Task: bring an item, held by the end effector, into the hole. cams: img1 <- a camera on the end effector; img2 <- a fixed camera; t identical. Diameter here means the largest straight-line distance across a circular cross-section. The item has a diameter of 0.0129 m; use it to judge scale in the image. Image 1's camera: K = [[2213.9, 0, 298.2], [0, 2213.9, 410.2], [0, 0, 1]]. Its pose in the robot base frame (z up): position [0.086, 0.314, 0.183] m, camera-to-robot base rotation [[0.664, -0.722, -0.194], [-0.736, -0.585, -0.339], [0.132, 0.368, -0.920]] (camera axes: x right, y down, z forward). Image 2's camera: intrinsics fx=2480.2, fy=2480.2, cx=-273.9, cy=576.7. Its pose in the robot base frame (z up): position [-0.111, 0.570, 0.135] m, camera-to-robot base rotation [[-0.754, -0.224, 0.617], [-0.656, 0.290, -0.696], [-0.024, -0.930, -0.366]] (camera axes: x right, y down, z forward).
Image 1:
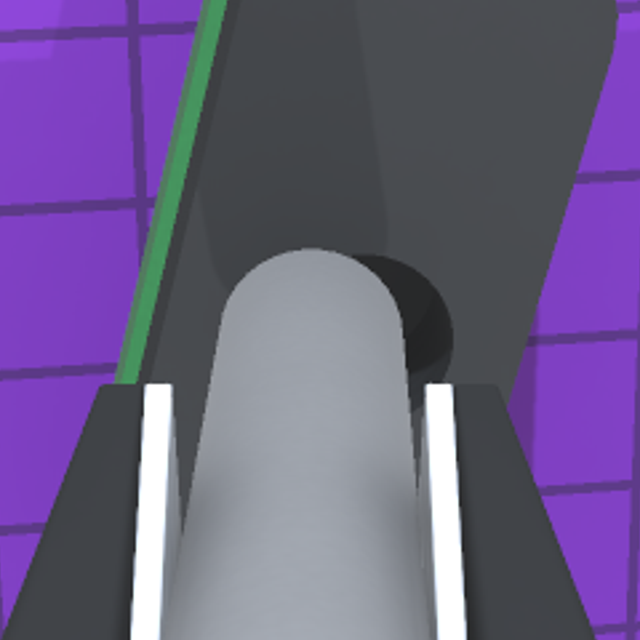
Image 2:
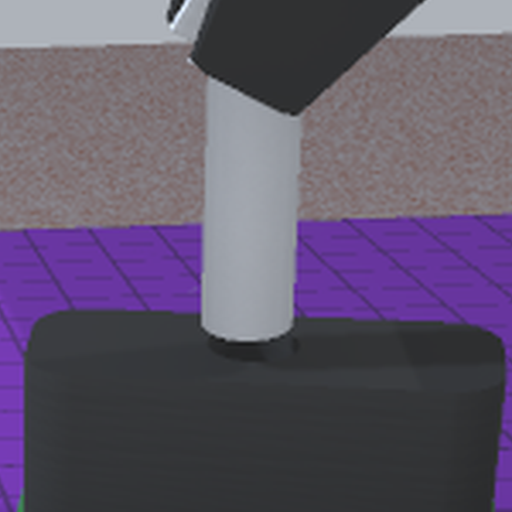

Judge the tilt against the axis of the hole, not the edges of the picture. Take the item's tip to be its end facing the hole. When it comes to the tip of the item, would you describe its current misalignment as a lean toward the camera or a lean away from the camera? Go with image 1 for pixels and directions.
Away
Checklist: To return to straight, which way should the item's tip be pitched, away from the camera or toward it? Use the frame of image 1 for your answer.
The tip should be pitched 2° toward the camera.
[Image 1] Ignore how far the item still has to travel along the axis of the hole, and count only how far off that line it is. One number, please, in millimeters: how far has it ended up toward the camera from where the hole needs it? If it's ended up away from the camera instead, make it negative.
+2.5 mm
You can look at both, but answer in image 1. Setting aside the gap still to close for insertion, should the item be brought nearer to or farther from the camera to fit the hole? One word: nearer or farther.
farther
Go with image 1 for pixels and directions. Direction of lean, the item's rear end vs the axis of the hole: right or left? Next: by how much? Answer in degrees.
2° left
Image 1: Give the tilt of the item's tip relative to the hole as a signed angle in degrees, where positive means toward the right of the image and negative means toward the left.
+2°
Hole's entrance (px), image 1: (362, 342)
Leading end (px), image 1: (311, 338)
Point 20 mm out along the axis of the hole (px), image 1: (378, 441)
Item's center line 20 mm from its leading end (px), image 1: (306, 433)
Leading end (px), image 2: (246, 321)
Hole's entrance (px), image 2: (253, 344)
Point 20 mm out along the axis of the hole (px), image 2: (260, 213)
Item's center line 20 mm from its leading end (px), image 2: (251, 190)
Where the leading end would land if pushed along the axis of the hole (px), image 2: (244, 355)
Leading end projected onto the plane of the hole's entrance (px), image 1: (309, 315)
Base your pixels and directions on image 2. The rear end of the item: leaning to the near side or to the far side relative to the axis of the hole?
Near side
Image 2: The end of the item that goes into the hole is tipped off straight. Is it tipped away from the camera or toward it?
away
